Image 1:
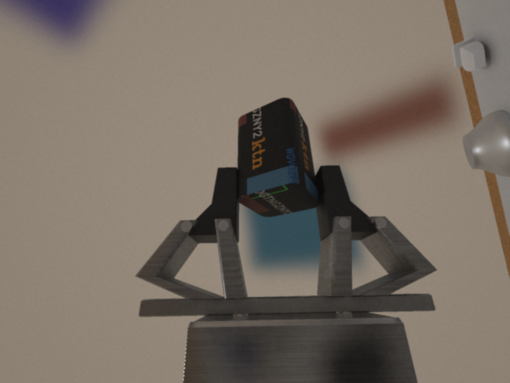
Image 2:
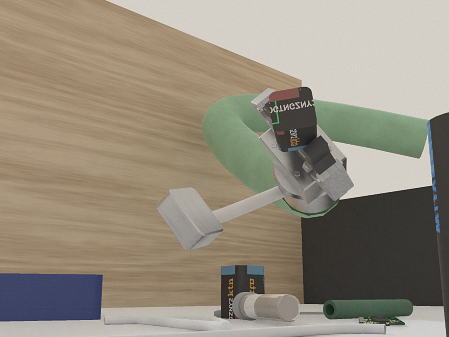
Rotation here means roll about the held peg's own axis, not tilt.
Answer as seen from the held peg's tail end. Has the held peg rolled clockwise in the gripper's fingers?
no
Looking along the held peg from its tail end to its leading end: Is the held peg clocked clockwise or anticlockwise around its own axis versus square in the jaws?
anticlockwise
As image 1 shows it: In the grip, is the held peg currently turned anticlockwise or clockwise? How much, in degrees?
anticlockwise, 30°
